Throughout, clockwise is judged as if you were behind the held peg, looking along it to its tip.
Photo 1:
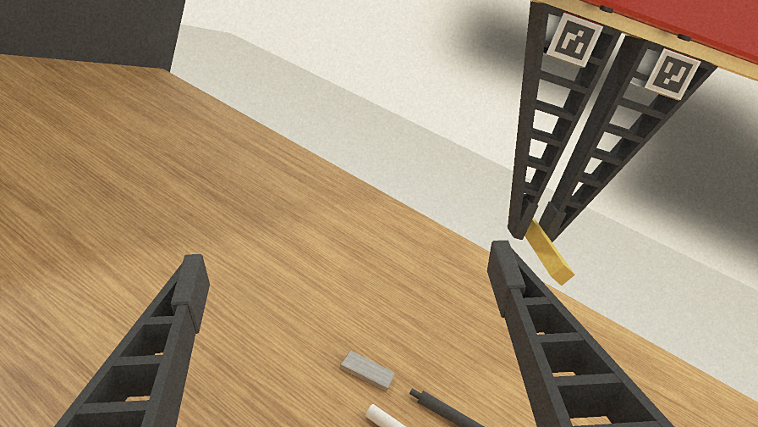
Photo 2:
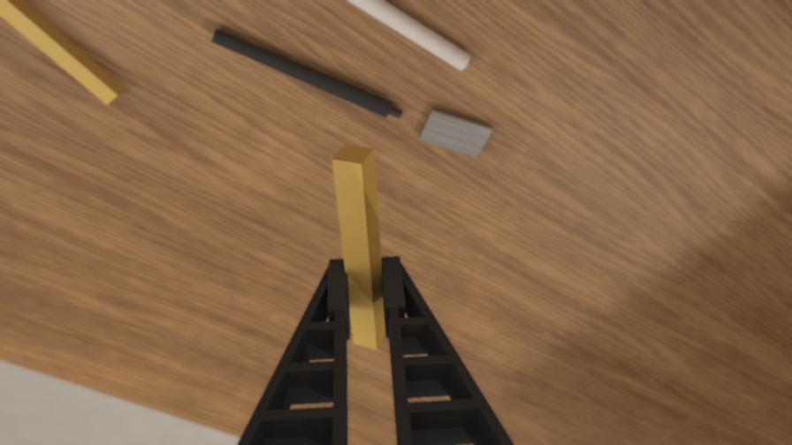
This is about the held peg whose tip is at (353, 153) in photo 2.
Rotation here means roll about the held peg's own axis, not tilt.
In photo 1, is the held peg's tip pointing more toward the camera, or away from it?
Toward

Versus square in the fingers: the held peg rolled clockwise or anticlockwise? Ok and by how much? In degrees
25° anticlockwise

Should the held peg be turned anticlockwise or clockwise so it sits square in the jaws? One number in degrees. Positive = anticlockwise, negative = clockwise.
-25
